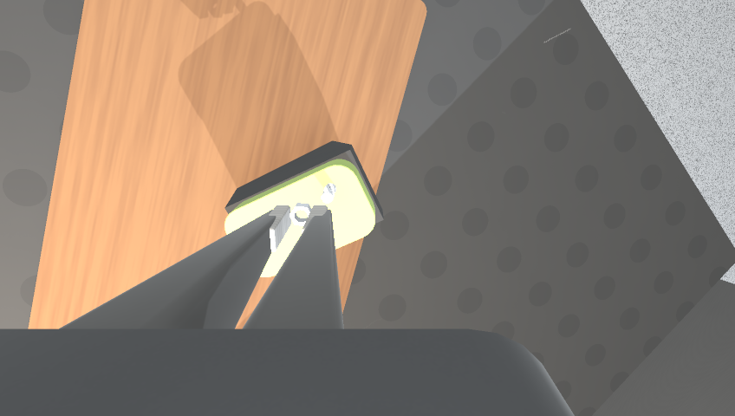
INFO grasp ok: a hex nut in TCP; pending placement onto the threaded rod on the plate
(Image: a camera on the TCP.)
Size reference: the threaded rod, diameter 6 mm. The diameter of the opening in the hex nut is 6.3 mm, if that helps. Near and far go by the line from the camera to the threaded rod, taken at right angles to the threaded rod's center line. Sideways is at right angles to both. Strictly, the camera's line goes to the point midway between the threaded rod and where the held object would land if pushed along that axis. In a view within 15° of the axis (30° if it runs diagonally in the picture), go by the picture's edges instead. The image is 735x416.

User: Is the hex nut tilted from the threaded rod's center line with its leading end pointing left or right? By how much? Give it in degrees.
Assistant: left, 1°
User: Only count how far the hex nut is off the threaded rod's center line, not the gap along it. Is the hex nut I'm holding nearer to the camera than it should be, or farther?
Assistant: It's farther than it should be.
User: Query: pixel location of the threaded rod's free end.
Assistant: (327, 197)
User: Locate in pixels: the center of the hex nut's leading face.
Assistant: (302, 212)
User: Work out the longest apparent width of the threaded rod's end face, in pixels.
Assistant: 12 px
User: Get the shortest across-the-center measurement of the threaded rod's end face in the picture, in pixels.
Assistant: 11 px
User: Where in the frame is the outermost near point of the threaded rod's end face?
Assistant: (329, 192)
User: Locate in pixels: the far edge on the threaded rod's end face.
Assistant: (324, 203)
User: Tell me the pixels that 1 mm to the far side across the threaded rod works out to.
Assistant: 2.0
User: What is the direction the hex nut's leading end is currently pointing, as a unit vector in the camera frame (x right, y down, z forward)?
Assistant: [-0.01, -0.34, 0.94]
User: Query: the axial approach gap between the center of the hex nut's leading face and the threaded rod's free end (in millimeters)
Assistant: 3.1 mm
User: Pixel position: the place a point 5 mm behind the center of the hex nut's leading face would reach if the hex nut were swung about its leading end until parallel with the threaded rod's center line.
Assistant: (300, 215)
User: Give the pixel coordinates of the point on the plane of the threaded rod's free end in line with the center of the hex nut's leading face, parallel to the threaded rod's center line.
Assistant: (303, 210)
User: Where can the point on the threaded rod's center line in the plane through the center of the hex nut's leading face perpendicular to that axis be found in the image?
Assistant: (326, 199)
